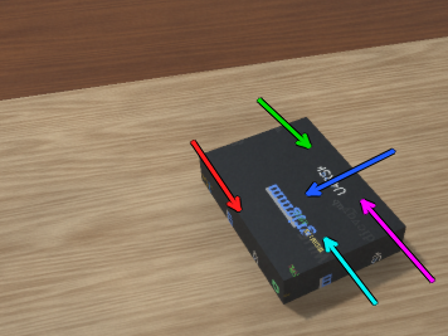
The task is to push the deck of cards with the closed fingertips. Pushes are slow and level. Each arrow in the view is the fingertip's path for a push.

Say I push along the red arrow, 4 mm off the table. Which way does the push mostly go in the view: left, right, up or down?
down

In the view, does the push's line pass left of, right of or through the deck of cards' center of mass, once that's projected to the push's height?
Left of it

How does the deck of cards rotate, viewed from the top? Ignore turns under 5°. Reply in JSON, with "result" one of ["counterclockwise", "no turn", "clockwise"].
{"result": "counterclockwise"}
